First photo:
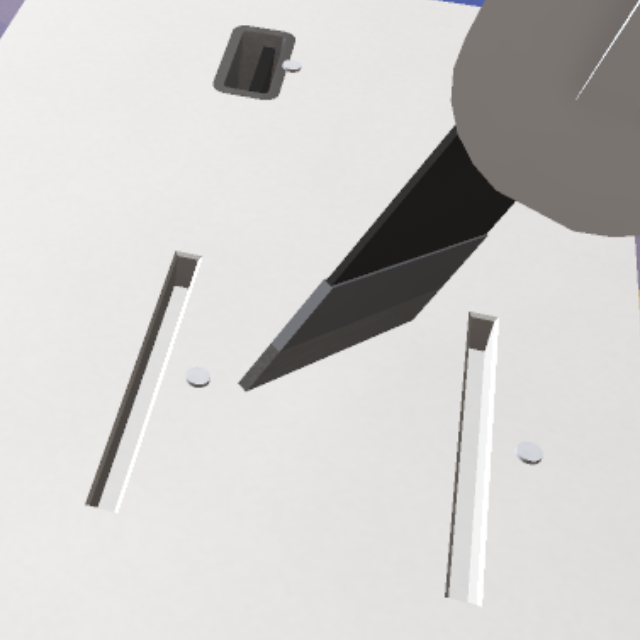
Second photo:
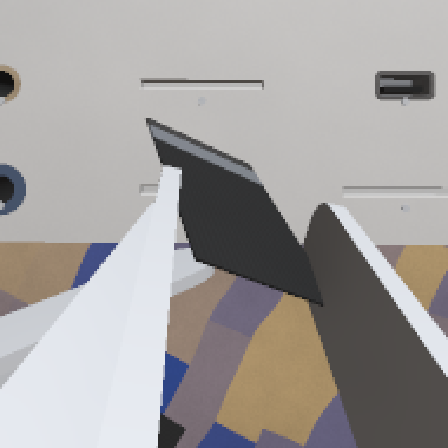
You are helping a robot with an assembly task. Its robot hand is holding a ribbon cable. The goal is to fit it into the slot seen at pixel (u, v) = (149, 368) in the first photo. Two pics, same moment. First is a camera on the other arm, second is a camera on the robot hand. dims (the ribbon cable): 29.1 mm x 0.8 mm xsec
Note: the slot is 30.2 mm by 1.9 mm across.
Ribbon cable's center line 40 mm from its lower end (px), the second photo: (254, 249)

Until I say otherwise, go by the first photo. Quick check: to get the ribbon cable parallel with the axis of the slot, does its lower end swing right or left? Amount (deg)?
Right, 26°
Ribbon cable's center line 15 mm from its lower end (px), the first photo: (459, 204)
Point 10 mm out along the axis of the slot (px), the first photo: (158, 278)
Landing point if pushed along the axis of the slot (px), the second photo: (199, 142)
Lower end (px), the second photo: (199, 143)

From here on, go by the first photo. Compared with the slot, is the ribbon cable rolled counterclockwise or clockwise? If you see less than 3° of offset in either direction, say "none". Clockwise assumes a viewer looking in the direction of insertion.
Clockwise

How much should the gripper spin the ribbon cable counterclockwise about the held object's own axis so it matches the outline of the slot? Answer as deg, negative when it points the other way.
29
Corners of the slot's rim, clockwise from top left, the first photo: (178, 253), (198, 257), (114, 509), (89, 503)

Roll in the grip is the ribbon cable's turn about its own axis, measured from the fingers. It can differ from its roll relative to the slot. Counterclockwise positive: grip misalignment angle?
-18°
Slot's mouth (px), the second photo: (202, 84)
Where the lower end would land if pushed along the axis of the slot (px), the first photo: (321, 412)
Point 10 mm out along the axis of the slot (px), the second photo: (202, 81)
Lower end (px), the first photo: (335, 348)

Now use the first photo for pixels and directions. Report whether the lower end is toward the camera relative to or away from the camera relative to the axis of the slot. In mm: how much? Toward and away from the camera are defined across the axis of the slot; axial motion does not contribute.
Toward, 2 mm

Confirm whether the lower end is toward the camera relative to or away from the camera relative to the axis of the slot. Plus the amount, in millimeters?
Toward, 2 mm

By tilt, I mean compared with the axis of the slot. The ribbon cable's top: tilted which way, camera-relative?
Away from the camera.

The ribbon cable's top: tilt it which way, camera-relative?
Toward the camera.
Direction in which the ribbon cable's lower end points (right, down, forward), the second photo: [-0.21, -0.41, 0.89]
